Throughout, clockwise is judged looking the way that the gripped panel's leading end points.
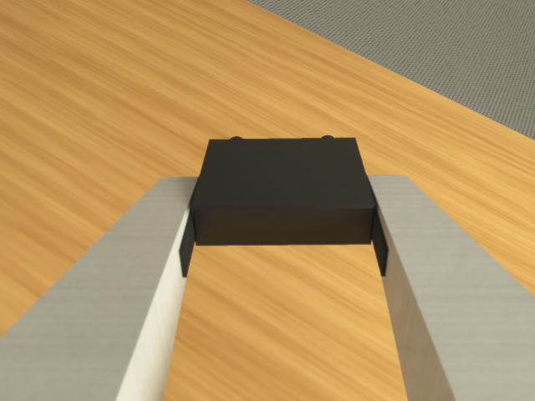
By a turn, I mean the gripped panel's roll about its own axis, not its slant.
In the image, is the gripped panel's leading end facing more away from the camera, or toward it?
Away
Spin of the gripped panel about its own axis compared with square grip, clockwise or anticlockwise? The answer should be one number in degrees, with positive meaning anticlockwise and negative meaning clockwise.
0.0
